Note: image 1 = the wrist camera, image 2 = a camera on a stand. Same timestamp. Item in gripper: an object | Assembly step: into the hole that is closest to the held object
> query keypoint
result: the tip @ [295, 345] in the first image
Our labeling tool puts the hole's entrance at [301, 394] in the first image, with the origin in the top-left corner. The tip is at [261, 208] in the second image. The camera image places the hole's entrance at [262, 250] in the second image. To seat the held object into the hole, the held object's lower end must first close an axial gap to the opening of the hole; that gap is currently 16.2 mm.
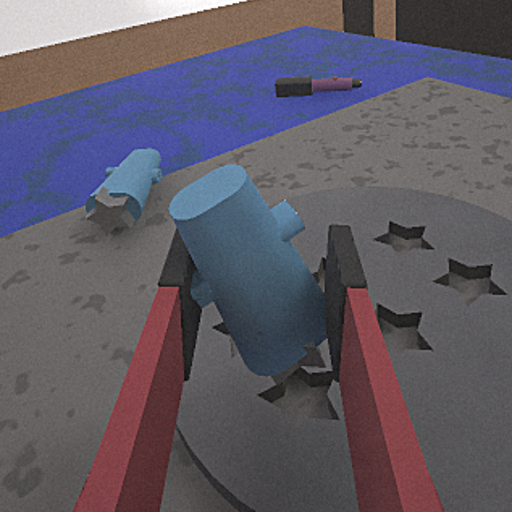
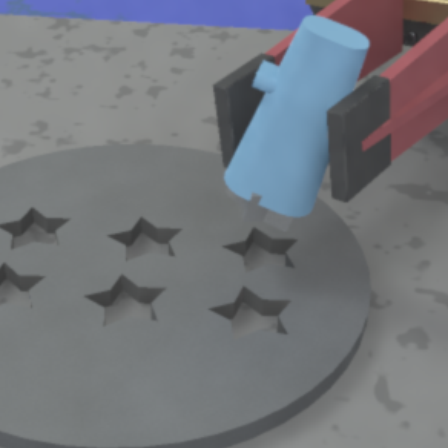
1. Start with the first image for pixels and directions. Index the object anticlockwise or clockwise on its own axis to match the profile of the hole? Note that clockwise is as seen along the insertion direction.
Anticlockwise
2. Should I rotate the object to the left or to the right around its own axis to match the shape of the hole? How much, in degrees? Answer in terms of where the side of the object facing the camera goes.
Right, 8°
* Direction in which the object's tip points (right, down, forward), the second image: [-0.26, 0.72, 0.64]
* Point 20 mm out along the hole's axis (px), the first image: [295, 342]
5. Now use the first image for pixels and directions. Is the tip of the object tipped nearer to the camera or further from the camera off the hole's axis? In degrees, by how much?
Further, 7°
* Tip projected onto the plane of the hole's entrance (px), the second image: [258, 253]
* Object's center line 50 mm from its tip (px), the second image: [324, 58]
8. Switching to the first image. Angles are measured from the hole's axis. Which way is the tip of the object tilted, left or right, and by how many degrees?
Right, 15 degrees
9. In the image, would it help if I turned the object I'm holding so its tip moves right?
No
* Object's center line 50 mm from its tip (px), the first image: [222, 216]
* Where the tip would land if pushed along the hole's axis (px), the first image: [300, 387]
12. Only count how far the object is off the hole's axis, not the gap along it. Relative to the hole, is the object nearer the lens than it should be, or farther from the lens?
Farther
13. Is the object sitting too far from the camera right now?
Yes
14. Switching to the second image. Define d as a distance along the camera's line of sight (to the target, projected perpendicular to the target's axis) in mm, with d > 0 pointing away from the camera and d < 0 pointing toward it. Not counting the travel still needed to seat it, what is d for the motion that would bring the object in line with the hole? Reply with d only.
2
